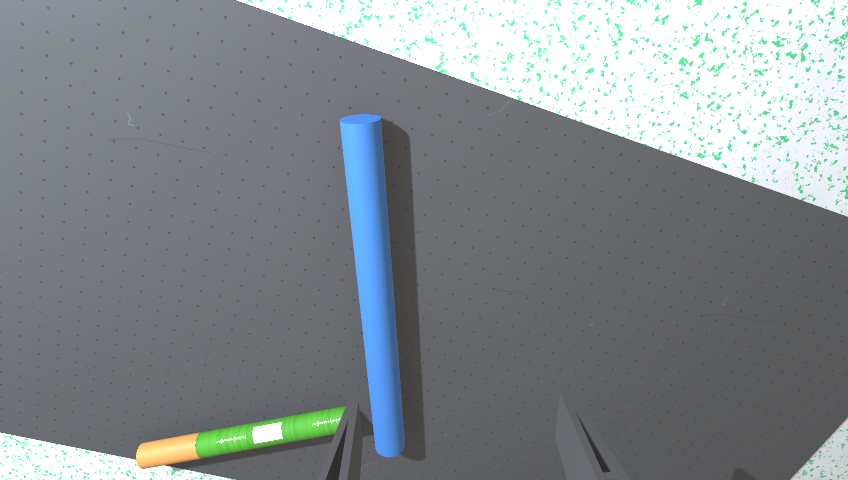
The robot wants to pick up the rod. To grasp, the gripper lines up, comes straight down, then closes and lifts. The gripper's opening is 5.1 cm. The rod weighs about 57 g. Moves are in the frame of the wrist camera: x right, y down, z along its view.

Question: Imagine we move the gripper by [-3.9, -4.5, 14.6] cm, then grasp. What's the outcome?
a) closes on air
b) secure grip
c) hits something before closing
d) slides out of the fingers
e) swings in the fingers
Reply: b

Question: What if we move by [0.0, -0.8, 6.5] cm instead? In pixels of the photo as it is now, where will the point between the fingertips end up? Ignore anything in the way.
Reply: [449, 339]

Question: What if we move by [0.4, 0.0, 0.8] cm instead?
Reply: [471, 408]

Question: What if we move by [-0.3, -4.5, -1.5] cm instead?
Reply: [451, 243]

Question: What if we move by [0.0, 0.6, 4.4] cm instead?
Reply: [450, 392]

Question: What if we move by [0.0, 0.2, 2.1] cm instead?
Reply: [454, 402]

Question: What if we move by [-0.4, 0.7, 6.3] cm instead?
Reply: [437, 380]

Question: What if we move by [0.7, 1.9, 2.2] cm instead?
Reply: [477, 455]
